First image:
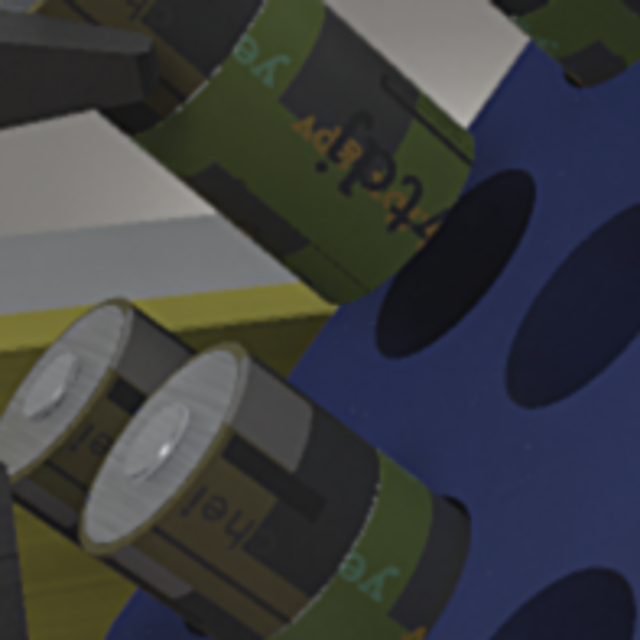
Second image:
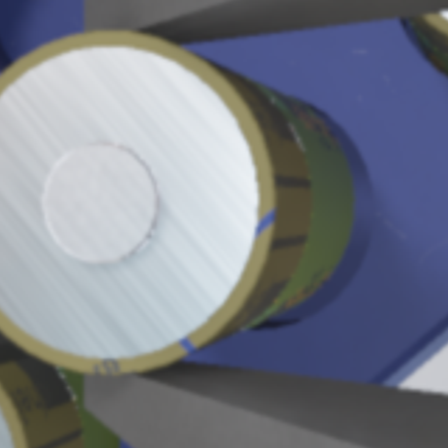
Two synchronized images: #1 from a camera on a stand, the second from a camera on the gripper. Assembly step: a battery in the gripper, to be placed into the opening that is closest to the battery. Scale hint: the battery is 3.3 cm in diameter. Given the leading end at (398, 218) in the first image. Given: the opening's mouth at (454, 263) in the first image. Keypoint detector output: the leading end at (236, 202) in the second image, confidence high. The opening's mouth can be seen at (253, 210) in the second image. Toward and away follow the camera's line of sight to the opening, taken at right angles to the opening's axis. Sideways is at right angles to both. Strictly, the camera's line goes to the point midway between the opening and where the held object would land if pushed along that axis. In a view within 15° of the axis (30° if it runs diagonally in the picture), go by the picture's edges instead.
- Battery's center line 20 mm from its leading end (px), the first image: (296, 130)
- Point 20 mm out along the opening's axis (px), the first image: (353, 180)
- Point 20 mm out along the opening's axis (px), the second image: (226, 206)
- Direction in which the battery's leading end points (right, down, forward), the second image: [0.28, 0.00, 0.96]
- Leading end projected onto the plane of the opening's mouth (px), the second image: (251, 204)
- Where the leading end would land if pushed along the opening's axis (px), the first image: (455, 264)
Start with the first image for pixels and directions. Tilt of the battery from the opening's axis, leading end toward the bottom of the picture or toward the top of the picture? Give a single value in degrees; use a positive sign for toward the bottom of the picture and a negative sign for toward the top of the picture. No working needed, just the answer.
1
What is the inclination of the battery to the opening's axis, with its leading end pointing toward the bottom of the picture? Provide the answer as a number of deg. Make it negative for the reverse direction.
1
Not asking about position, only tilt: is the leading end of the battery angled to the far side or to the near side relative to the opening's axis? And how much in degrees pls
1° to the near side
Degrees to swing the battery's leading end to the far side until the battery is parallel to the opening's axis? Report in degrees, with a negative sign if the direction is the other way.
1
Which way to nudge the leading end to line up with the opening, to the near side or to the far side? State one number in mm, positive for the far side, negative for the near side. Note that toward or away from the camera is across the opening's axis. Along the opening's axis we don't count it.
0.8
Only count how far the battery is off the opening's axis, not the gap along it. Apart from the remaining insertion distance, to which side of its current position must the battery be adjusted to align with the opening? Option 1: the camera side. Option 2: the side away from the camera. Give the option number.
2
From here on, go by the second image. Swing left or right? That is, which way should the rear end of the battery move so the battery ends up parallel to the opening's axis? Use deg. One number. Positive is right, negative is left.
1
